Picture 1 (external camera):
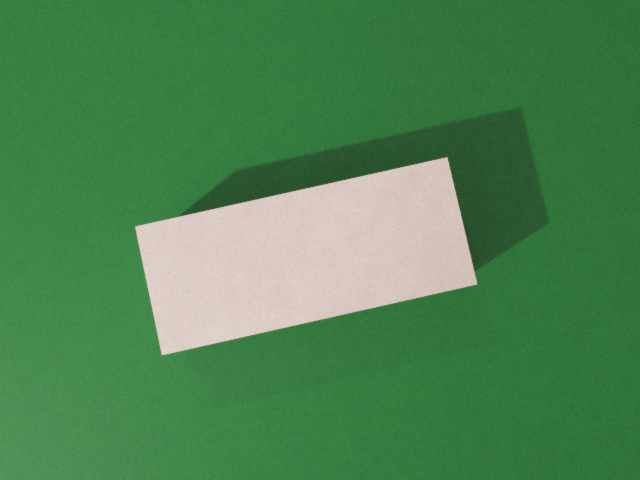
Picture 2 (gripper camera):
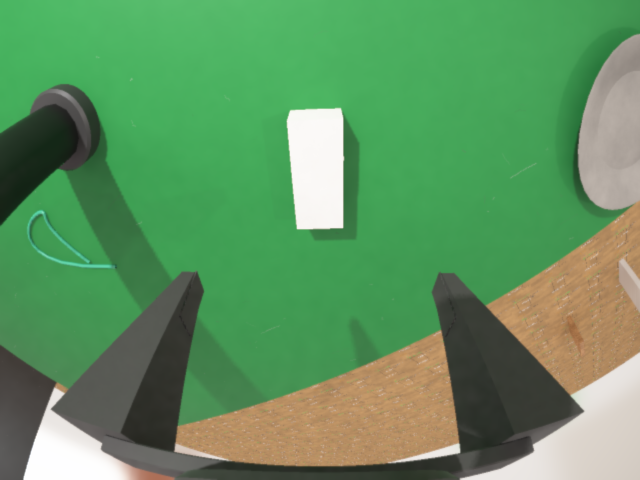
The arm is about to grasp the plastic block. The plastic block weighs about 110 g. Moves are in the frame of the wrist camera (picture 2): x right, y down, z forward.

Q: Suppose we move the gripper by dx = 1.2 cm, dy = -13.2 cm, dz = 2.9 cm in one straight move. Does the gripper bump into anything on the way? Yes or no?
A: No

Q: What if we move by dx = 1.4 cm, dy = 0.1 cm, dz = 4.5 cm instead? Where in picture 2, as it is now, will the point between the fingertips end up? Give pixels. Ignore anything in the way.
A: [342, 274]

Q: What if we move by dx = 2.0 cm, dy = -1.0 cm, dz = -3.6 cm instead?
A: [379, 267]

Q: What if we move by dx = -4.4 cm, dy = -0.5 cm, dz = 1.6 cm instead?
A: [230, 268]

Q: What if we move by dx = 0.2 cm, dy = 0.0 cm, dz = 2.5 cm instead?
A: [322, 277]

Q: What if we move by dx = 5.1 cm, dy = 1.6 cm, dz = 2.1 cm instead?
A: [415, 306]

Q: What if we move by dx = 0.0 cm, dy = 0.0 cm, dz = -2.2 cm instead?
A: [317, 291]

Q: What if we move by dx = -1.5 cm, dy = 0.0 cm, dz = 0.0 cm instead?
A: [282, 283]

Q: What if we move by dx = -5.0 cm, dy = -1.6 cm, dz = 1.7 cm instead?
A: [218, 245]
